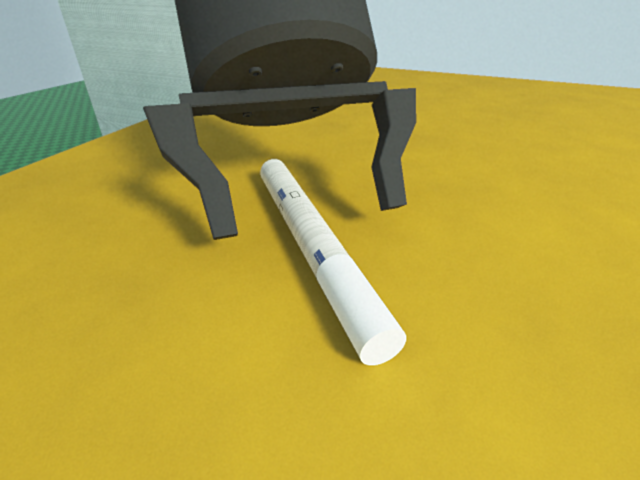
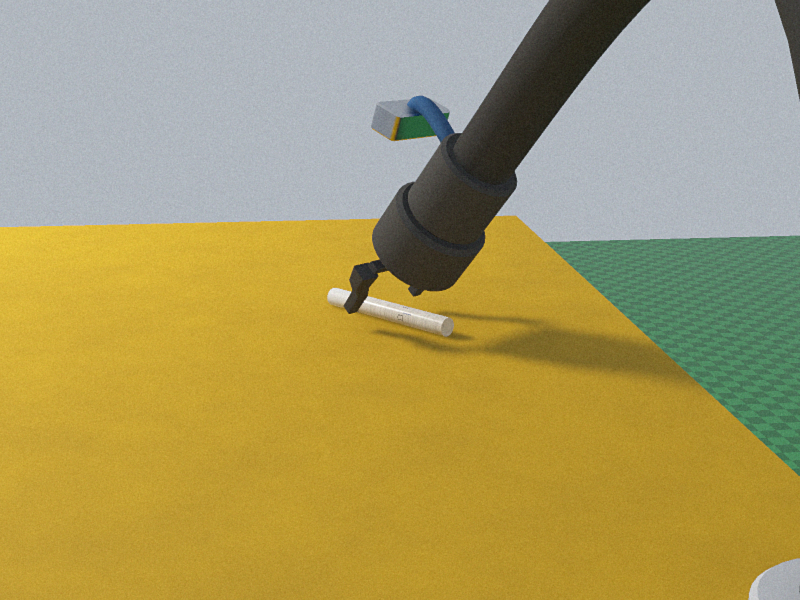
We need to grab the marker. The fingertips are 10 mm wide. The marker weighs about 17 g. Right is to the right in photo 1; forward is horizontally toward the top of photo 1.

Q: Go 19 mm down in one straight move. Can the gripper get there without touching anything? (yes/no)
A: no
